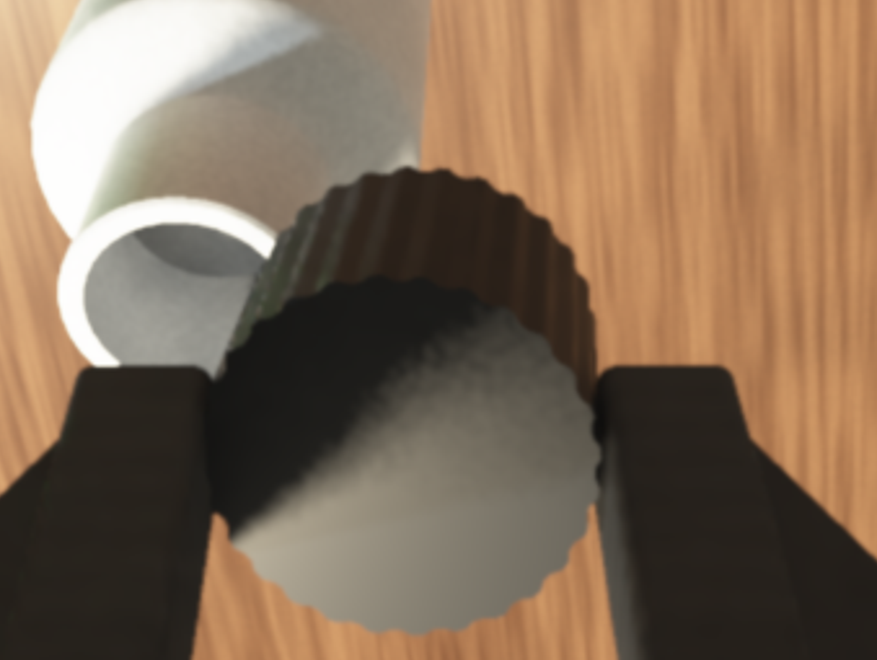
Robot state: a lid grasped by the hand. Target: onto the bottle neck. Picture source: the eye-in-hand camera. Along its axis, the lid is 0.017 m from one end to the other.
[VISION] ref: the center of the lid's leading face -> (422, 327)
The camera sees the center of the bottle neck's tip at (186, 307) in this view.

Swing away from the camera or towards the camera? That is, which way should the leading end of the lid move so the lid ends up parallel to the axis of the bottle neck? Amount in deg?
towards, 12°
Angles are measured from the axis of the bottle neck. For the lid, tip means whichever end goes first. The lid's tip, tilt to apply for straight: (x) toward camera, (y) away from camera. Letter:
x
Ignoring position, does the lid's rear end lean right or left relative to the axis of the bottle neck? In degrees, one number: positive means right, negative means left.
-5
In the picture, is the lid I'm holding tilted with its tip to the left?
No
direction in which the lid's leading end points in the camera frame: [0.10, -0.25, 0.96]
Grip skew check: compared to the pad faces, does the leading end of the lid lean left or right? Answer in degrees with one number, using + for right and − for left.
6
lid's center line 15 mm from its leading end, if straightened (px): (413, 487)
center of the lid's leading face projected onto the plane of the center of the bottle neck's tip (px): (426, 258)
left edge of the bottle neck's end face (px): (58, 288)
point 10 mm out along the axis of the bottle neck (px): (162, 399)
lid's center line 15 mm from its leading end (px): (401, 442)
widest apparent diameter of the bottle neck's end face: 258 px
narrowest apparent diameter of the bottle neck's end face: 201 px
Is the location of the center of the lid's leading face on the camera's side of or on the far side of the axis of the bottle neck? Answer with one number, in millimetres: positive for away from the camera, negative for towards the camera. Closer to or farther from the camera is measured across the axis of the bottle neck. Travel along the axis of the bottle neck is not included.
-8.0
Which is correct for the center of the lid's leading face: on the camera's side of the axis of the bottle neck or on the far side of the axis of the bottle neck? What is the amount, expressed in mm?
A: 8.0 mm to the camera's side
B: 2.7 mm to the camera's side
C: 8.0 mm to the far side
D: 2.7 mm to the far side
A
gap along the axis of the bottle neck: 7.8 mm
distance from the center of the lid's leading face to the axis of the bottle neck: 18.9 mm
